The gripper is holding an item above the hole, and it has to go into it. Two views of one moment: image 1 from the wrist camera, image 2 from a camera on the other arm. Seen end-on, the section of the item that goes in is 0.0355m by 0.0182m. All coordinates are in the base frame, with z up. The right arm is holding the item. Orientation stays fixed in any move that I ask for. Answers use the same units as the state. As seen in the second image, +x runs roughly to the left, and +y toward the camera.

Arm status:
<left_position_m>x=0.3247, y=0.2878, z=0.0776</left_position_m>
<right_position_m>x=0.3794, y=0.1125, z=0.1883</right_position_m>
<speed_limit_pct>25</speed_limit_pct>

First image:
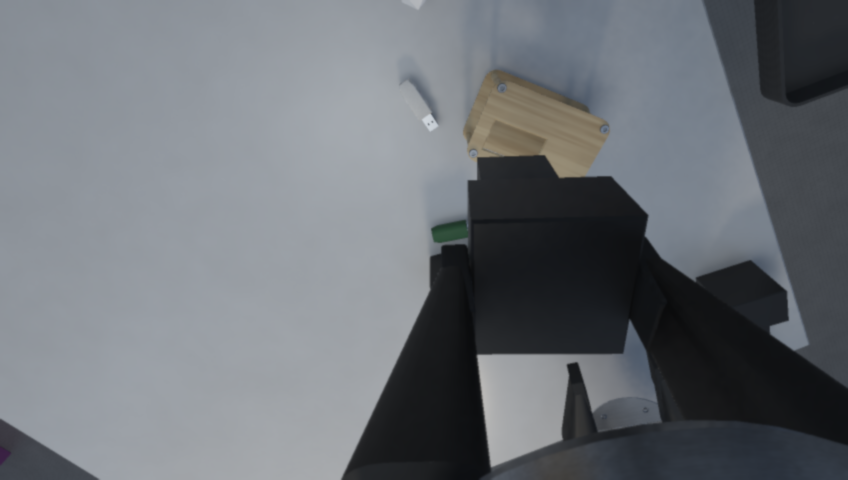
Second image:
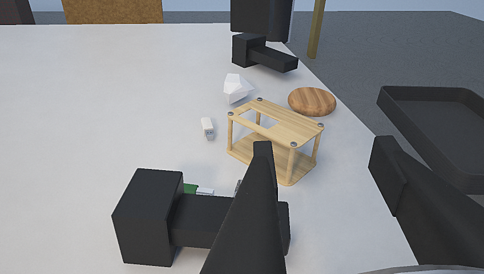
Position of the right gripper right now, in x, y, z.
x=0.3794, y=0.1125, z=0.1883
